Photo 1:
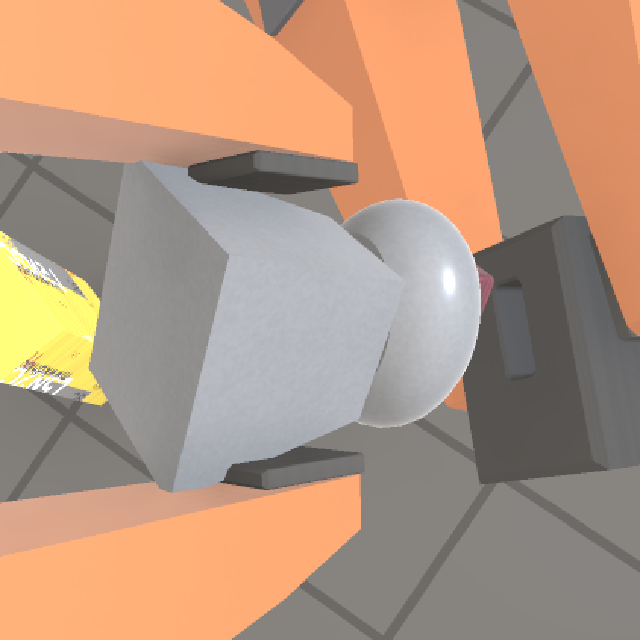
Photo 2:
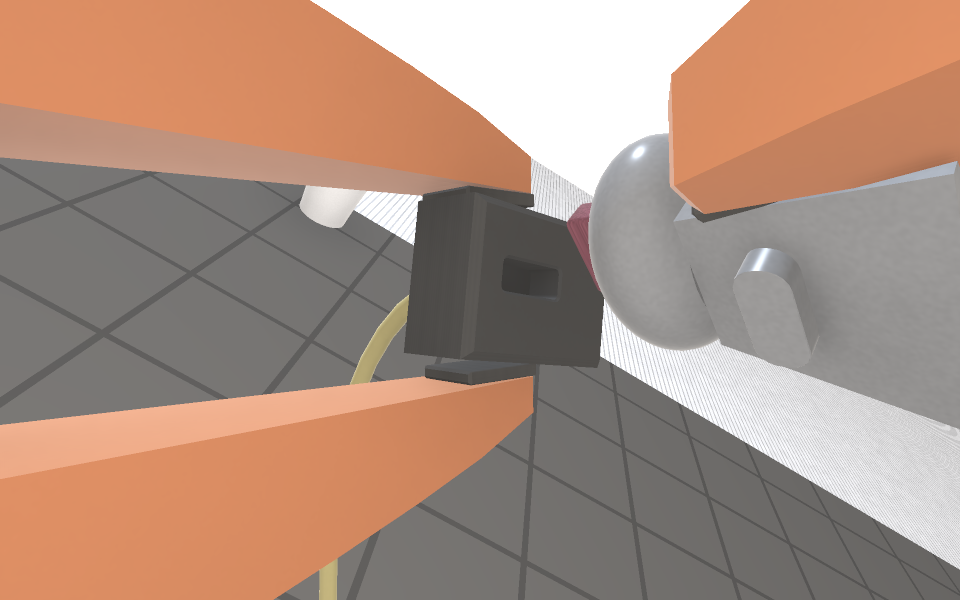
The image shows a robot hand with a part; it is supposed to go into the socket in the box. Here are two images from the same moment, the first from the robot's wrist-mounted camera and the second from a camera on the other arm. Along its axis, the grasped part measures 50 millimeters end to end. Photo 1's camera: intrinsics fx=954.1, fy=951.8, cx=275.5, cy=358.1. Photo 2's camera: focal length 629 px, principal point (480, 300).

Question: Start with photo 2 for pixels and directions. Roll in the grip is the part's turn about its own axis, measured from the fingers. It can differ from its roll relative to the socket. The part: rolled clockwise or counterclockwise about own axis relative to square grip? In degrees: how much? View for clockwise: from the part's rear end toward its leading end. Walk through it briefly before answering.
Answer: Across its leading end, its midline runs from (573, 213) to (606, 283)
Square in the fingers, that would run from (564, 232) to (613, 265)
So it's rolled about 31° clockwise
So: 31° clockwise

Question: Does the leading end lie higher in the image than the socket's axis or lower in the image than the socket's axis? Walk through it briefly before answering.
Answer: Leading end at (590, 249), socket at (533, 279)
Gap along the axis ≈ 12.7 mm
Pushed straight in, it lands at (529, 252)
Its miss has a component of 26.7 px toward the top of the picture
Scale that way ≈ 5.79 px/mm
Offset = 26.7 / 5.79 = 4.6 mm
So: Higher

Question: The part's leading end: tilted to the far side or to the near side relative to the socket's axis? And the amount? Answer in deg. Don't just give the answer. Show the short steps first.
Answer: Leading end at (590, 249)
30 mm back along its center line: (790, 238)
If it were straight, that would be at (790, 238)
The difference has a component of 0.0 px to the far side
At about 3.0 px/mm, that's 0.0 / 3.0 = 0.0 mm
Its rear end leans asin(0.0 / 30) = 0° that way
So: 0°

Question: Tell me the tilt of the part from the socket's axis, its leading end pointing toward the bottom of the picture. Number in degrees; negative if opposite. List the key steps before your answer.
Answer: Leading end at (590, 249)
30 mm back along its center line: (790, 238)
If it were straight, that would be at (790, 238)
The difference has a component of 0.0 px toward the top of the picture
At about 8.11 px/mm, that's 0.0 / 8.11 = 0.0 mm
Its rear end leans asin(0.0 / 30) = 0° that way
So: 0

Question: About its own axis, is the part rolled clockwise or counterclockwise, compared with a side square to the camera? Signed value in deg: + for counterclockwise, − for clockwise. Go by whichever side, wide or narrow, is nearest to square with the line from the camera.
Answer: 36

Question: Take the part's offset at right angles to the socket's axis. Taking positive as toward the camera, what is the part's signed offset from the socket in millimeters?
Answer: +0.8 mm

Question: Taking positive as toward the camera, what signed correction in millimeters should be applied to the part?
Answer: -0.8 mm

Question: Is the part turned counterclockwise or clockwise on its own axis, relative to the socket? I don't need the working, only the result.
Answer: Clockwise

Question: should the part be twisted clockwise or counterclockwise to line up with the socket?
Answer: counterclockwise
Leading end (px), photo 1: (468, 313)
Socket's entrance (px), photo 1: (513, 329)
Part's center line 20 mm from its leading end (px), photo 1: (354, 316)
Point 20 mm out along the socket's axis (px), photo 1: (411, 332)
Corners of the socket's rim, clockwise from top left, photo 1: (492, 287), (517, 277), (534, 373), (508, 379)
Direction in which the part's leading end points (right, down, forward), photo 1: [0.86, -0.04, 0.51]
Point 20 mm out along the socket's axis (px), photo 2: (634, 277)
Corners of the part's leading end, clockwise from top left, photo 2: (580, 204), (613, 273), (599, 293), (565, 223)
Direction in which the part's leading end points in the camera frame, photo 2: [-0.70, -0.01, 0.72]
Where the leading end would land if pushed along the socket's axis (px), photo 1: (531, 312)

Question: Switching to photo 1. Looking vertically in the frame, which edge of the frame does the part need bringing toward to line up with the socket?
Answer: The bottom edge

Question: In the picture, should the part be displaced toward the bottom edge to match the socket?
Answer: Yes
